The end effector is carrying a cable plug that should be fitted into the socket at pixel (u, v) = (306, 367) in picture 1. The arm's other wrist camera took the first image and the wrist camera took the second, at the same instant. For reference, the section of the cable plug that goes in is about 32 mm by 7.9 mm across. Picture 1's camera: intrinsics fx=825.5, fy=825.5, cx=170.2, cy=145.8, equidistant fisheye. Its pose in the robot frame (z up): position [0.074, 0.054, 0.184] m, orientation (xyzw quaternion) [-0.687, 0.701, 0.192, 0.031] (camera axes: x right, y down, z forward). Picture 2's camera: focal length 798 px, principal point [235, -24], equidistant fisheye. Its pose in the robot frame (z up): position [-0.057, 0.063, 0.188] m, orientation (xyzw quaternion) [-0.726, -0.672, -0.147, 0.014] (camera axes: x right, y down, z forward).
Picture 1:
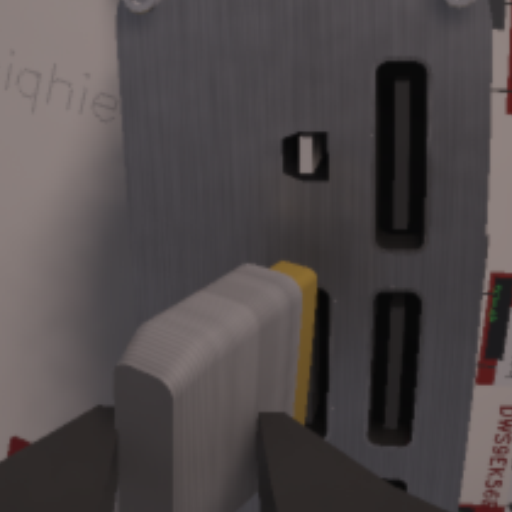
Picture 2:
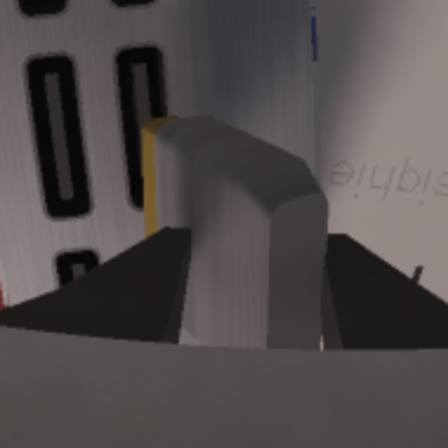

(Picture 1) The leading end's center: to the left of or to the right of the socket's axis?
left

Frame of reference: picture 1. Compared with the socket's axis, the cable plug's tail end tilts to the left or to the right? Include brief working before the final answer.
Leading end at [291, 348]
30 mm back along its center line: [184, 432]
If it were straight, that would be at [252, 444]
The difference has a component of 69.3 px to the left
At about 7.04 px/mm, that's 69.3 / 7.04 = 9.8 mm
Its tail end leans asin(9.8 / 30) = 19° that way, so its leading end points to the right
Answer: left

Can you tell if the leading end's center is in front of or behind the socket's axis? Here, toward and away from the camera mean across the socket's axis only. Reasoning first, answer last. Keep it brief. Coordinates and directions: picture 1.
Picture 1: leading end at [291, 348], socket at [306, 367]
Picture 2: leading end at [163, 201], socket at [145, 129]
Let g be the gap along the axis, d the offset away from picture 1's camera, and s the offset to the right in picture 1
s ≈ -3.6 mm
In picture 1 it looks -2.2 mm out along the axis: 0.49 g + 0.87 d + 0.02 s = -2.2
In picture 2 it looks 13.2 mm out along the axis: 0.38 g - 0.8 d - 0.47 s = 13.2
Solving: g = 11.5 mm, d = -8.9 mm
Answer: in front

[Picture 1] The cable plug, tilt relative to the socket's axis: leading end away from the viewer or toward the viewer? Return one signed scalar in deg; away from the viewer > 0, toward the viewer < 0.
-7

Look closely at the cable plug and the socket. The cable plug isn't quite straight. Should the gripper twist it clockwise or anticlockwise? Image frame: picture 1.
anticlockwise

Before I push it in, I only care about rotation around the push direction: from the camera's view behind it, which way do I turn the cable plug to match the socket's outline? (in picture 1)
Counterclockwise

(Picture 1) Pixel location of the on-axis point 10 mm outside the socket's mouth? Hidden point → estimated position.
[296, 393]

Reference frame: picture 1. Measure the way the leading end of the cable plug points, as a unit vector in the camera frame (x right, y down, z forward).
[0.62, -0.22, 0.75]

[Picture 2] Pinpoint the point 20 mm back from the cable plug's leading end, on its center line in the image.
[223, 243]

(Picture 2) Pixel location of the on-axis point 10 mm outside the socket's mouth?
[153, 150]

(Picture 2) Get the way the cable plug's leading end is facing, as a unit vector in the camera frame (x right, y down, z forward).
[-0.56, -0.11, 0.82]

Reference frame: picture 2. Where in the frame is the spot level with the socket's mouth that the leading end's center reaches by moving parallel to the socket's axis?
[154, 175]

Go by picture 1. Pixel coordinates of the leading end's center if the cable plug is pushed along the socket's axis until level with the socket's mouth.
[302, 320]

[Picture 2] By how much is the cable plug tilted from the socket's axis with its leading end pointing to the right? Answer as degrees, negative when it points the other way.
-20

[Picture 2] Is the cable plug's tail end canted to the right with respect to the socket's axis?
yes

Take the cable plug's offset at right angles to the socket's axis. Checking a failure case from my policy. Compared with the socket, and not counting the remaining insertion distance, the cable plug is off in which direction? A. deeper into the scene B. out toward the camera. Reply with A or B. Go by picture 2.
A

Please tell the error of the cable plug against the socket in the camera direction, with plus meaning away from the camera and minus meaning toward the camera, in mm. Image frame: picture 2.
+9.6 mm
